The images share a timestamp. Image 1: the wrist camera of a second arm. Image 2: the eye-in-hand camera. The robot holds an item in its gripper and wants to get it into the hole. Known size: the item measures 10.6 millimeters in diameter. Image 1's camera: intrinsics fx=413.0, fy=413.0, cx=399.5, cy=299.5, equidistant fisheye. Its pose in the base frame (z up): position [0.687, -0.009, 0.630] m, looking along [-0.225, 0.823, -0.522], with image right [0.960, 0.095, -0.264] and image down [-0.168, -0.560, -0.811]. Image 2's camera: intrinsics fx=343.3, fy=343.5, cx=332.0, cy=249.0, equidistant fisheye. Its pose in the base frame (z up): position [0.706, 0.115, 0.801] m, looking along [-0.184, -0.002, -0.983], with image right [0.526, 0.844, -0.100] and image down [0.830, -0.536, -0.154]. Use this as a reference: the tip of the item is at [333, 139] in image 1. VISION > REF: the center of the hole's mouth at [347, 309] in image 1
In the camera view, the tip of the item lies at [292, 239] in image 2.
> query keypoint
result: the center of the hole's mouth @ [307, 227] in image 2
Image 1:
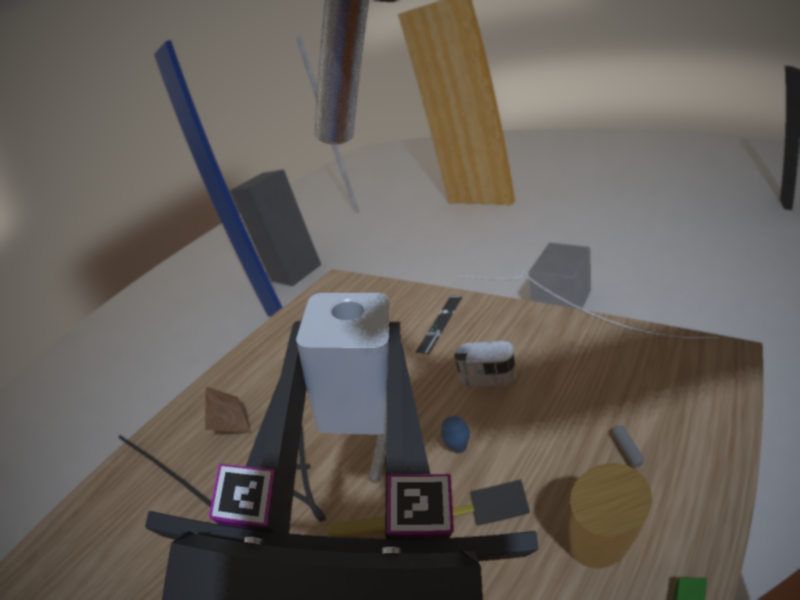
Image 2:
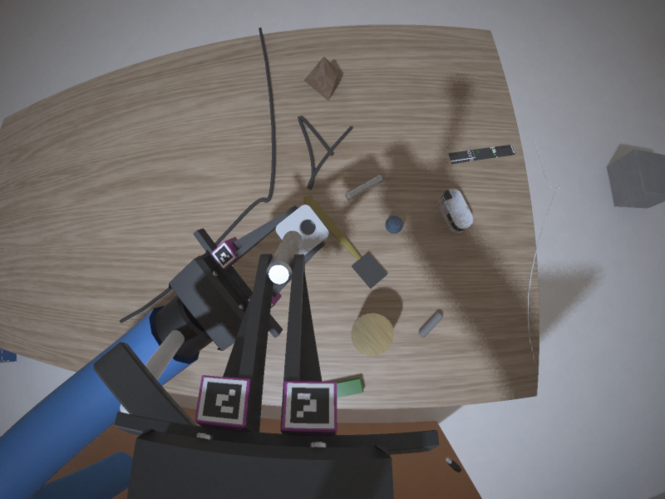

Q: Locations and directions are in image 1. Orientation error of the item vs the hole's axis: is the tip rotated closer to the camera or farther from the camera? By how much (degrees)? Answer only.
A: 10 degrees farther
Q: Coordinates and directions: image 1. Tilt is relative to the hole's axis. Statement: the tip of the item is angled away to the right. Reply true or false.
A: false
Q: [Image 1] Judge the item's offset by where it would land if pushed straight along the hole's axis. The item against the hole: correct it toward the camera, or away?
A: away
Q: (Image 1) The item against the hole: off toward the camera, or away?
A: toward the camera
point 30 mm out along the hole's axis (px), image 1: [341, 232]
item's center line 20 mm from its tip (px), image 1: [339, 67]
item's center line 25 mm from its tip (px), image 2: [287, 251]
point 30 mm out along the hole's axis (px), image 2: [306, 227]
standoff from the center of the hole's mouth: 62 mm
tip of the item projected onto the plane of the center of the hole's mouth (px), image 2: [298, 235]
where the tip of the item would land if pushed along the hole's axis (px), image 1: [347, 324]
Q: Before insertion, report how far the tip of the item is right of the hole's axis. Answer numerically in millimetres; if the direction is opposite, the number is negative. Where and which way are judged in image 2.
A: -7
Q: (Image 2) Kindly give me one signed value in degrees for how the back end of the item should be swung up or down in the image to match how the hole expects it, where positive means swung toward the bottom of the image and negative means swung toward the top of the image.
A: -12°
